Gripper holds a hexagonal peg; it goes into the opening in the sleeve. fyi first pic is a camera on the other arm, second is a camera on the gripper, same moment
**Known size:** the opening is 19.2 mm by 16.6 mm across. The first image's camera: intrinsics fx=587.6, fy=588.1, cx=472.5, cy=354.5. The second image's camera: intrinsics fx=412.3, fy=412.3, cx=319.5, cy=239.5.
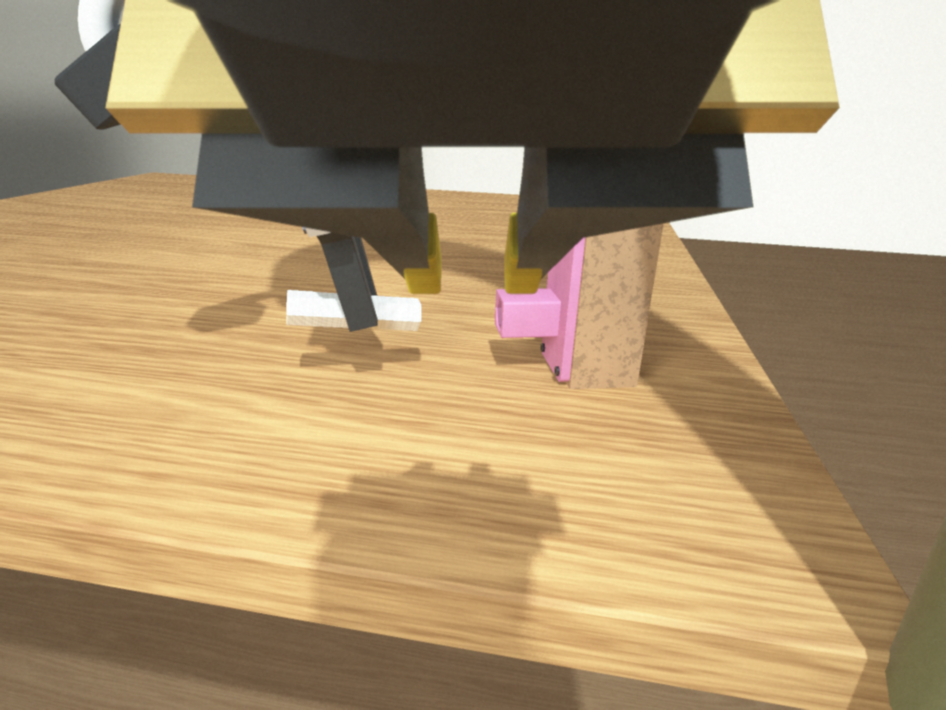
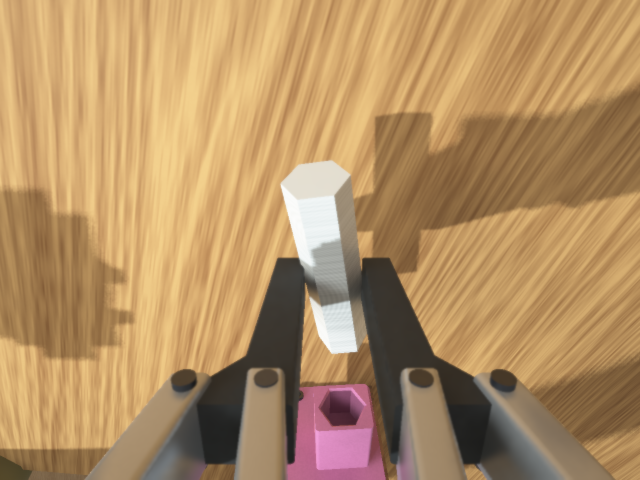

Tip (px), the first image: (417, 314)
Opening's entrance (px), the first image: (498, 313)
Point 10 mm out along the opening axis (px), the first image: (481, 313)
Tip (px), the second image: (343, 333)
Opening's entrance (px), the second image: (342, 406)
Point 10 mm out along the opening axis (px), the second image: (342, 392)
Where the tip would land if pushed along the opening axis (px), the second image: (340, 407)
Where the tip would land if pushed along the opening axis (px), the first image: (499, 313)

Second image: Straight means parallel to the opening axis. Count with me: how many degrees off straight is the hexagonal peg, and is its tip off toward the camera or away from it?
9 degrees, away from the camera.

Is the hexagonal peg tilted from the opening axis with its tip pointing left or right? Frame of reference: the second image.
Right

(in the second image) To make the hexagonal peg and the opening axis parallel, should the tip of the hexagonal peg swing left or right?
Left

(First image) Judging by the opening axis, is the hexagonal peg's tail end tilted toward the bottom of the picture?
No
